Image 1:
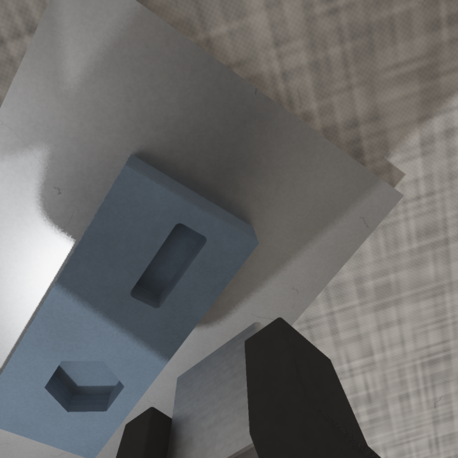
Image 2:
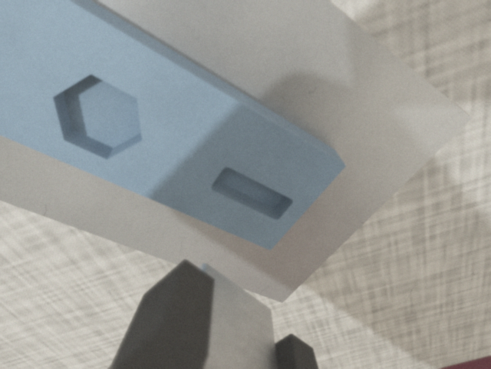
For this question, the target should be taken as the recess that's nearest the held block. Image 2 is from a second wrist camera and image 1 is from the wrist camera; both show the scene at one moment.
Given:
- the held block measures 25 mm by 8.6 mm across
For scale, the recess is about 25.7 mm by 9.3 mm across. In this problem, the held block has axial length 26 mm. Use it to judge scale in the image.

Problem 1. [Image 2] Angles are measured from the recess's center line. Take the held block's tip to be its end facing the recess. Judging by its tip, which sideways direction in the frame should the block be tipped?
Left

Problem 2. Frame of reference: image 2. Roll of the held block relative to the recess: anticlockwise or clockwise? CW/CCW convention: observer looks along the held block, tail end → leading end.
clockwise

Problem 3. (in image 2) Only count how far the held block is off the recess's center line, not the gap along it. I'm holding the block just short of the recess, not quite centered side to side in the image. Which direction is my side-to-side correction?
Rightward.

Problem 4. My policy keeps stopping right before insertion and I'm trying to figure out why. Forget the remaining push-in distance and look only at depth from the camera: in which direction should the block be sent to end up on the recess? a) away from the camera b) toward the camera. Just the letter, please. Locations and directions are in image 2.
b

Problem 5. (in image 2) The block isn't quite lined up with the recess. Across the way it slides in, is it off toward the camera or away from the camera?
away

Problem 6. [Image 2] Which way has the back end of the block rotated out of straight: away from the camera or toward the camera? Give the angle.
Toward the camera, 5°
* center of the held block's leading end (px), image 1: (228, 359)
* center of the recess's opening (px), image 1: (167, 267)
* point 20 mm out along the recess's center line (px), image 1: (163, 312)
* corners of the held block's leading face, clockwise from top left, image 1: (175, 377), (257, 319), (284, 341), (202, 396)
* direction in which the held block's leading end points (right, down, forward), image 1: [0.00, -0.48, 0.87]
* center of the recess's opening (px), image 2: (253, 194)
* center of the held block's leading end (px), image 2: (229, 294)
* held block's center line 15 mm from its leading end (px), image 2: (228, 344)
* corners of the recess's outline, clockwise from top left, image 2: (225, 165), (294, 200), (277, 220), (209, 188)
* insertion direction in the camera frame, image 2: [-0.09, -0.55, 0.83]
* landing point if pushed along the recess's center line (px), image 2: (224, 231)
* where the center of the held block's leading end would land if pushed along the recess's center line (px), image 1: (220, 295)

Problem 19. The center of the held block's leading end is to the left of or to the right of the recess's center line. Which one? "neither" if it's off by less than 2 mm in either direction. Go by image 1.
right
